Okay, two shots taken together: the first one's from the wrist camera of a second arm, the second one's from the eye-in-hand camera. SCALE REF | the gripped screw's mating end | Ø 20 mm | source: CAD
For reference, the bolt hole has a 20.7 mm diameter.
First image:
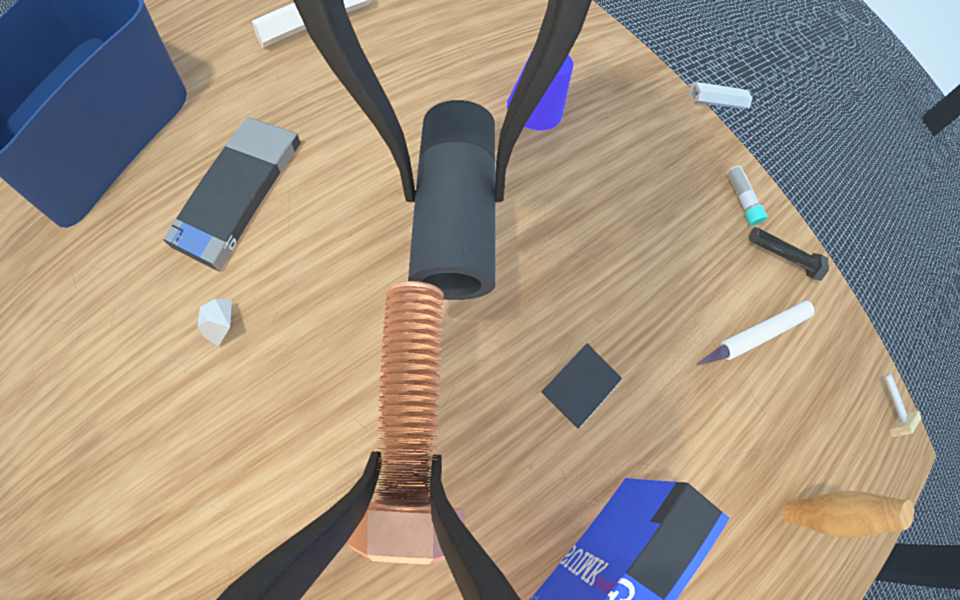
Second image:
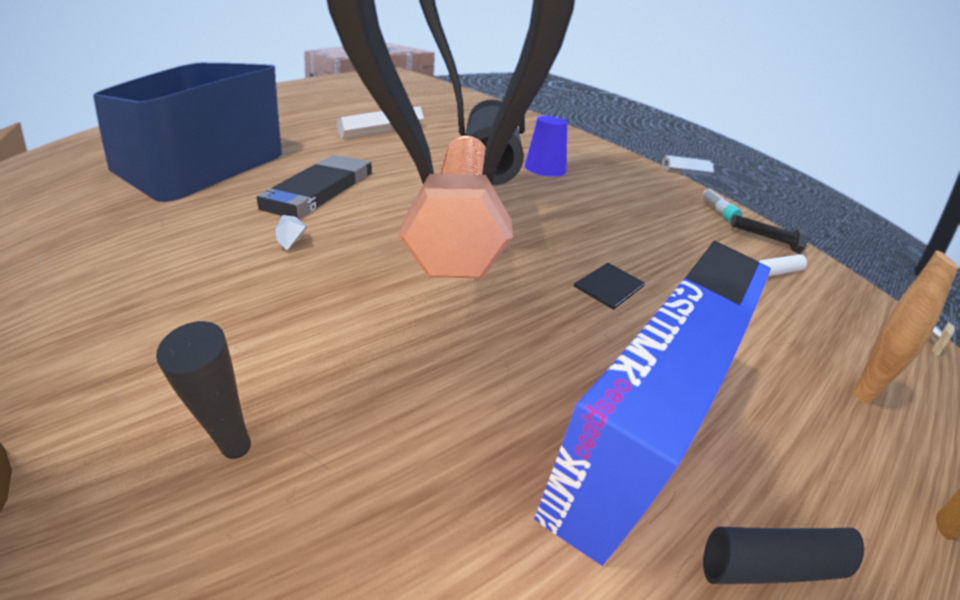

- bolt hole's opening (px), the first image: [451, 284]
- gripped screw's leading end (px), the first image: [415, 291]
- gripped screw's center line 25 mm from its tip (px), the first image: [410, 364]
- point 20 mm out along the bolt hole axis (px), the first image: [449, 341]
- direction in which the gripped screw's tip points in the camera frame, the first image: [0.01, -0.94, 0.35]
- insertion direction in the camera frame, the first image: [0.01, -0.94, 0.35]
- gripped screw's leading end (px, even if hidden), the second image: [466, 155]
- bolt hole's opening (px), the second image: [492, 156]
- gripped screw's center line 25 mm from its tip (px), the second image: [464, 172]
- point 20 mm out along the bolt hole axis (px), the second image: [492, 170]
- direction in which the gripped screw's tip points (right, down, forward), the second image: [0.02, -0.58, 0.82]
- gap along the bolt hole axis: 3.5 mm
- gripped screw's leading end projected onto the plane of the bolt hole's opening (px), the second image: [467, 153]
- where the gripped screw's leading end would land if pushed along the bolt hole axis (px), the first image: [415, 281]
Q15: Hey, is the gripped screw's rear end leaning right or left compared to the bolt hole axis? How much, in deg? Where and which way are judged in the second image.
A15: 0 degrees
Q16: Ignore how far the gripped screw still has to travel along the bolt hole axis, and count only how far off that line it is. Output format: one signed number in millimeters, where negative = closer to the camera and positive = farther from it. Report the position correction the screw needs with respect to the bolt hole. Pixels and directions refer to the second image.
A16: 1.0
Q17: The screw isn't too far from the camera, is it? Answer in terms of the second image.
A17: No, it isn't.
